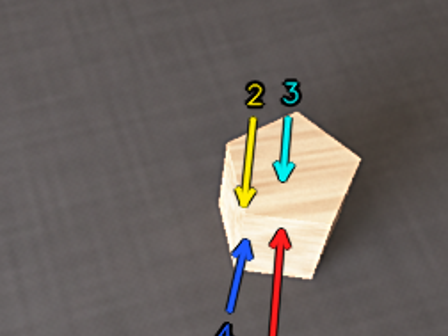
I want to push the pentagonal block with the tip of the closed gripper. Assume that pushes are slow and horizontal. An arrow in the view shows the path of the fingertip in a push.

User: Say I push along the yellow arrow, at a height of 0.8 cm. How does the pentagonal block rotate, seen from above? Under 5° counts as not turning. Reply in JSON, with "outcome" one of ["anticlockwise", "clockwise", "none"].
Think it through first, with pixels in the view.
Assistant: The push goes from (253, 119) to (243, 204).
In the view, it goes mostly down.
The center of mass is at (284, 200). Projected to the push's height, it's at (279, 217).
The push's line passes left of the center of mass.
Pushing down, left of the center of mass, turns it counterclockwise.
Answer: {"outcome": "anticlockwise"}
